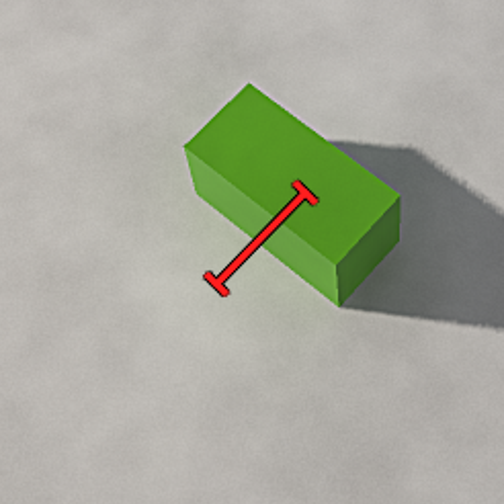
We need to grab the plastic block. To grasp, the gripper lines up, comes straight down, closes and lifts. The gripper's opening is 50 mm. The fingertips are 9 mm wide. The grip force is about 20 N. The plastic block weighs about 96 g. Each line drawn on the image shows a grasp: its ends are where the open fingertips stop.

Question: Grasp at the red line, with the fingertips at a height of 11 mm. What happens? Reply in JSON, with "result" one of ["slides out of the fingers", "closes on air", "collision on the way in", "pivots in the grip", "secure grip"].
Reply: {"result": "collision on the way in"}
